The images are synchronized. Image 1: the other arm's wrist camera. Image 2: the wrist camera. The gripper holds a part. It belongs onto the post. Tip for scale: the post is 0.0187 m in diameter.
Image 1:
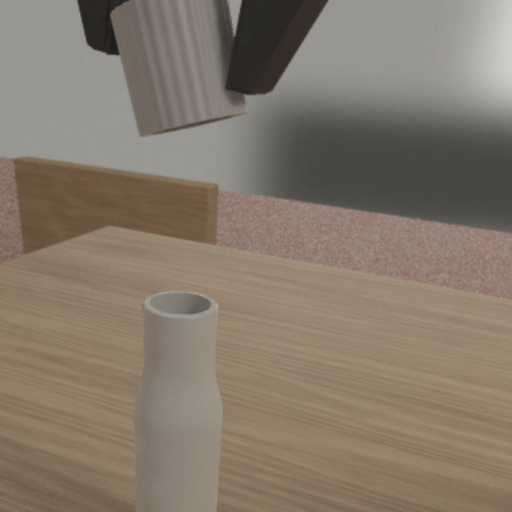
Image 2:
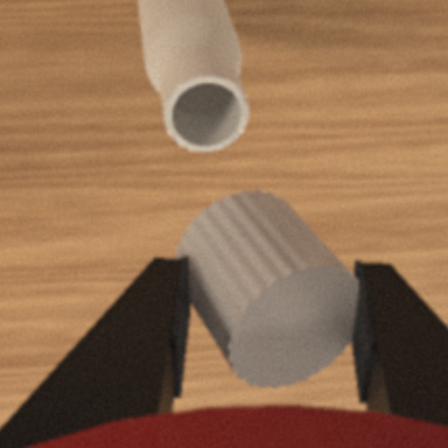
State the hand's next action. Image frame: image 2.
Swing the part's tail end 16.0° left and 3.5° closer to the camera, pivoting on its leading end. Move the part 7 mm closer to the camera. Then push it straight on.
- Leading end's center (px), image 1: [193, 125]
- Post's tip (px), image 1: [180, 303]
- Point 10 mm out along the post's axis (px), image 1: [181, 263]
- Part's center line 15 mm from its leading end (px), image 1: [178, 50]
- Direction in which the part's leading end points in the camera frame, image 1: [0.20, 0.90, 0.39]
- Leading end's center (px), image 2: [237, 249]
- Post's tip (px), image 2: [206, 115]
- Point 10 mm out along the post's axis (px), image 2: [211, 137]
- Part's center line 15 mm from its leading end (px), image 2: [274, 297]
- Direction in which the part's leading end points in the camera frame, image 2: [-0.40, -0.54, 0.74]
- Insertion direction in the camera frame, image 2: [-0.12, -0.58, 0.81]
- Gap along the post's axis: 40 mm
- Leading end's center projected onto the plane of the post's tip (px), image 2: [212, 144]
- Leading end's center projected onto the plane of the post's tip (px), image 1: [189, 293]

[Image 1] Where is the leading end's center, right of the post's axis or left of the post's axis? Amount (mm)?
2 mm right
